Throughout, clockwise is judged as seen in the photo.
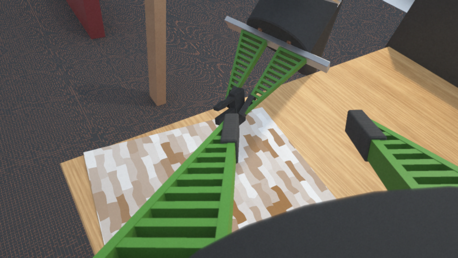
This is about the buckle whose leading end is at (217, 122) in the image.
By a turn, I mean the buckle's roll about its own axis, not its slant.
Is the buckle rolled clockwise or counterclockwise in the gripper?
Counterclockwise
